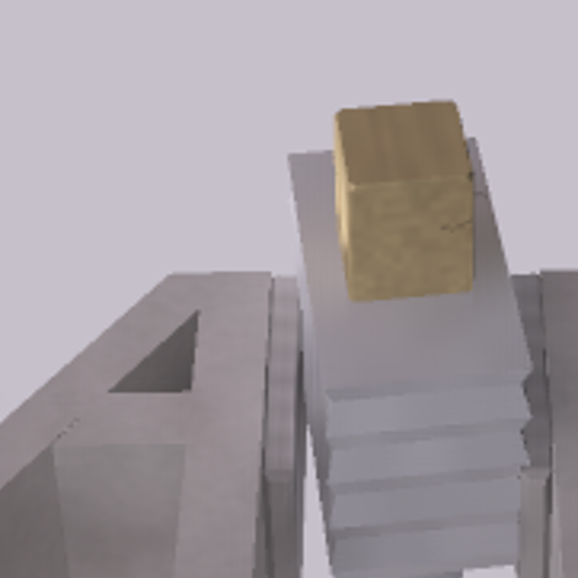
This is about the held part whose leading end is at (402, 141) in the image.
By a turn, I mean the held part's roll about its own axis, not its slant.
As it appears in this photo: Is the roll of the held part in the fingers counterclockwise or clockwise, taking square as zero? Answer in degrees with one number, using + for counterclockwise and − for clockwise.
7

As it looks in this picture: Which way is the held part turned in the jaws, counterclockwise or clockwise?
counterclockwise

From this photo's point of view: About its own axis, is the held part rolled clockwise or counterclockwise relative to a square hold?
counterclockwise
